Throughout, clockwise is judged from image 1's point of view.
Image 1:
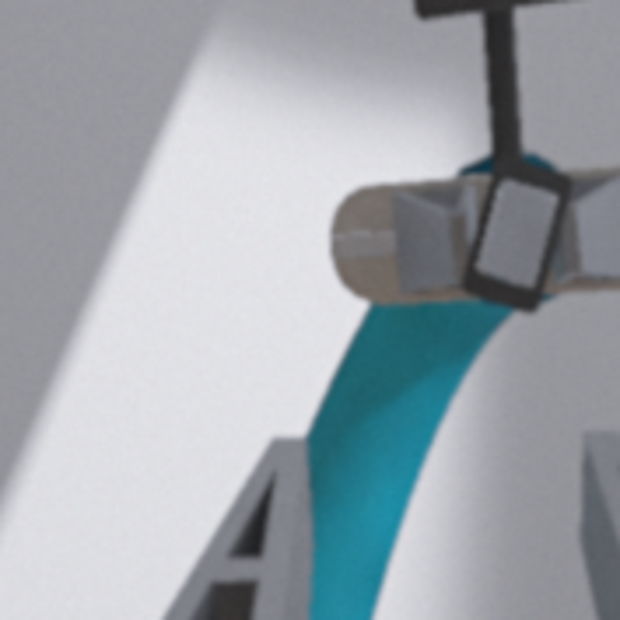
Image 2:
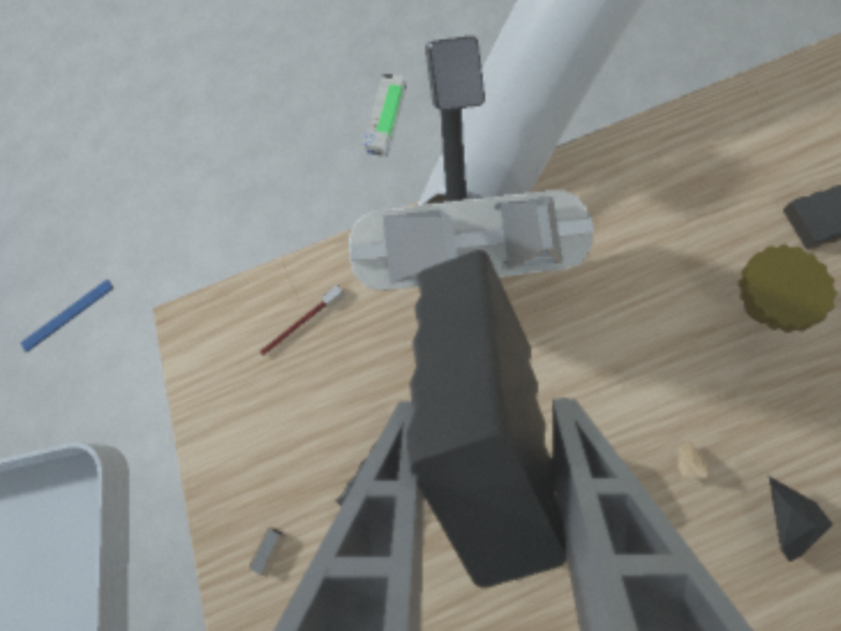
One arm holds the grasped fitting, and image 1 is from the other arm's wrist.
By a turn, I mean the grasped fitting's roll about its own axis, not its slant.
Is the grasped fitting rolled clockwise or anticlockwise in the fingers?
clockwise
